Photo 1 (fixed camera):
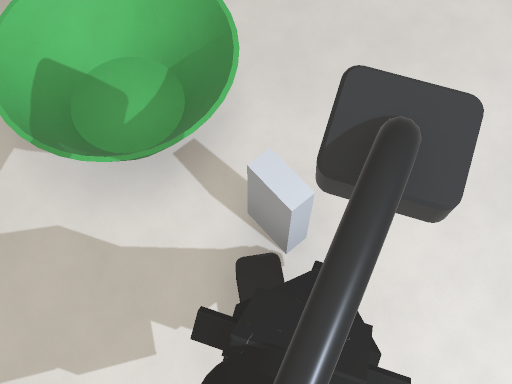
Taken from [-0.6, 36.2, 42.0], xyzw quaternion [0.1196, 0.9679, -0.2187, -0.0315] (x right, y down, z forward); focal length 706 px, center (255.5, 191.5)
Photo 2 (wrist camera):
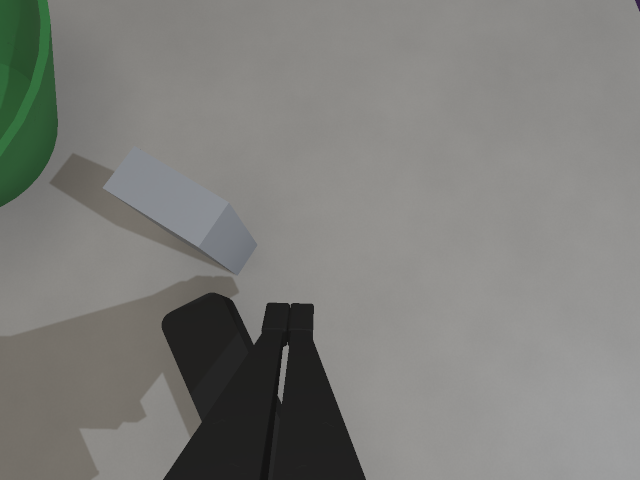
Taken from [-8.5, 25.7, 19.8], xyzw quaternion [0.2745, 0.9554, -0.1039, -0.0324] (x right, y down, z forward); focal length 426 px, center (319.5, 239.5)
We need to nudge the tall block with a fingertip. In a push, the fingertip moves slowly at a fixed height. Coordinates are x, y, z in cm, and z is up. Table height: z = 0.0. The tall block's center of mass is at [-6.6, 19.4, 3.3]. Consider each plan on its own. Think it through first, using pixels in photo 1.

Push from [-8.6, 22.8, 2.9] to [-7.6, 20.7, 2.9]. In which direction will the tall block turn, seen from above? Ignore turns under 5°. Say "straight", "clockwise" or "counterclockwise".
Center of mass: [278, 203]
Path: [326, 250] to [299, 222]
Looking along the push, its line passes 0.3 cm right of the center of mass.
That leaves almost no lever to turn it.
Answer: straight

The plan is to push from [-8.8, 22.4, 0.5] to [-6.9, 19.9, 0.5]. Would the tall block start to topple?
Center of mass: [278, 203]
Path: [322, 257] to [283, 227]
The push is 0.5 cm up, and the edge of the base is 2.0 cm past the center of mass.
Tipping takes table friction over about 4.0, and most tables have less.
Answer: No
